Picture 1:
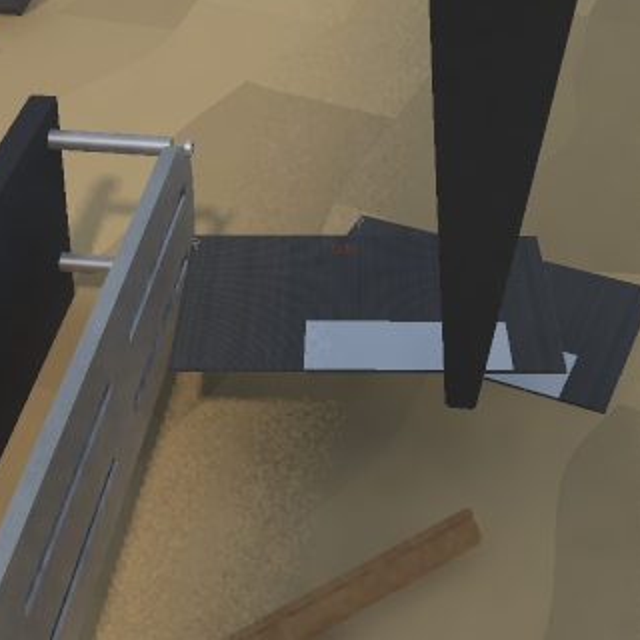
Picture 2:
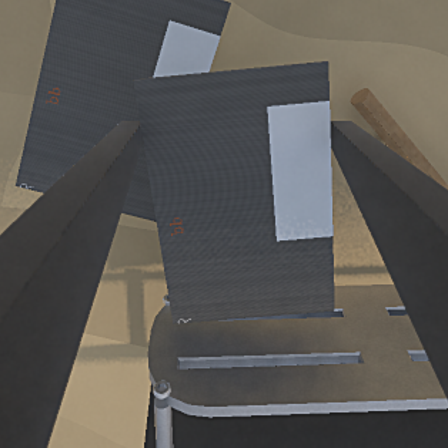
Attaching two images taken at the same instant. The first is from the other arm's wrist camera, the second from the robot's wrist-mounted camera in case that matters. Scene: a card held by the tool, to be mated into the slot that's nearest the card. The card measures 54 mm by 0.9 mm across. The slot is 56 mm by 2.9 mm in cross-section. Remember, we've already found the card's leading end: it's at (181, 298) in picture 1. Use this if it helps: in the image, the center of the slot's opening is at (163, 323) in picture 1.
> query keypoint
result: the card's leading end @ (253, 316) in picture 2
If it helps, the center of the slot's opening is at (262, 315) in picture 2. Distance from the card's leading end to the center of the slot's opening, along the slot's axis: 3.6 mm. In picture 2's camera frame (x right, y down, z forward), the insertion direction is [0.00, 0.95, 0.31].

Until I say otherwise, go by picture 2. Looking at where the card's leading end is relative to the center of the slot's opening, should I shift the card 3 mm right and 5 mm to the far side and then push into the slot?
No. Swing the card's back end 5 degrees right, pivoting on its leading end. Turn it 2 degrees counterclockwise, as seen from its back end. Then make that move, and guide it straight in.
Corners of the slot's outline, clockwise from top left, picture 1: (187, 250), (187, 259), (135, 409), (135, 398)
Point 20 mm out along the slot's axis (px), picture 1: (248, 330)
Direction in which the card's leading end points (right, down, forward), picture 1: [-1.00, 0.00, 0.04]
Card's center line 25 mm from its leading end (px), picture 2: (247, 254)
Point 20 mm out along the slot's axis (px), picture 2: (264, 266)
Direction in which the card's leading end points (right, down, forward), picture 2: [0.10, 0.94, 0.32]
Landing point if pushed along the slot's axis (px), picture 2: (253, 325)
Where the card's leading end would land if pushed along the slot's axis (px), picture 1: (166, 297)
